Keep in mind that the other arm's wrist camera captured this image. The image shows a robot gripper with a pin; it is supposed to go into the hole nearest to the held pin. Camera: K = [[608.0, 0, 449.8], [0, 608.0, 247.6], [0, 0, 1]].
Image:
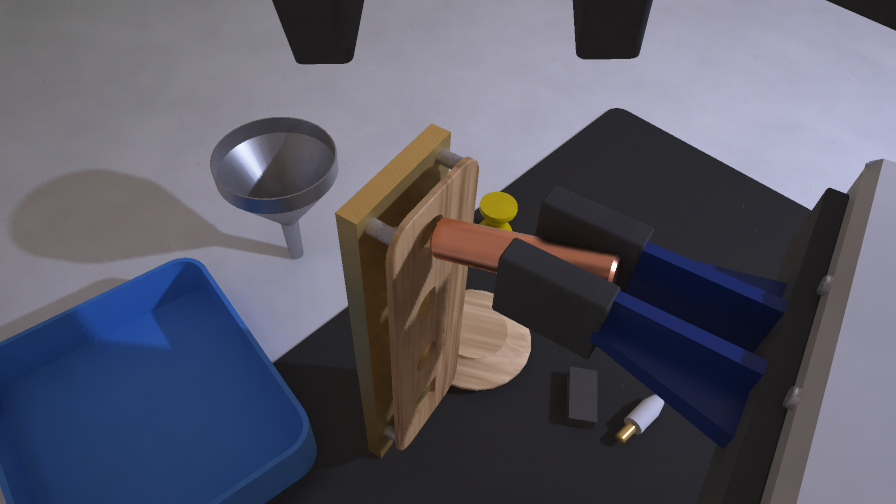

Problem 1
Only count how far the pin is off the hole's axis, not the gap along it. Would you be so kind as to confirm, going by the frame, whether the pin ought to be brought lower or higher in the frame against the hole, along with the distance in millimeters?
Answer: Lower, 0.6 mm
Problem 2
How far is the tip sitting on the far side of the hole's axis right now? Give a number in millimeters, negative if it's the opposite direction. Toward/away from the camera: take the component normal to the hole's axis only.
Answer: -3.8
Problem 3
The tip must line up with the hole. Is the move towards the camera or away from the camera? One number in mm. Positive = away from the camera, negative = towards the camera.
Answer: 3.8
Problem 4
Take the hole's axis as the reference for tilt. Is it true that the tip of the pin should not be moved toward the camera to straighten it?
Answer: No
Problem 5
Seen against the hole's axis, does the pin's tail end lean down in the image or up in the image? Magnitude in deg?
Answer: 13° up
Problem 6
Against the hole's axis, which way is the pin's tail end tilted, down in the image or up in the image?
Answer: Up
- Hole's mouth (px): [431, 236]
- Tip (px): [438, 237]
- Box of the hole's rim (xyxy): [419, 216, 442, 254]
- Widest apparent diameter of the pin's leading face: 35 px
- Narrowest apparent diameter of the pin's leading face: 16 px
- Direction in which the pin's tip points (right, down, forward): [-0.88, -0.20, 0.42]
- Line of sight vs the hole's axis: 70°
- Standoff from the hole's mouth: 3.8 mm
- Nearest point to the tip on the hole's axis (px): [441, 241]
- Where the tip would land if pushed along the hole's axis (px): [428, 231]
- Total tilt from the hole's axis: 15°
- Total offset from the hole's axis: 3.9 mm
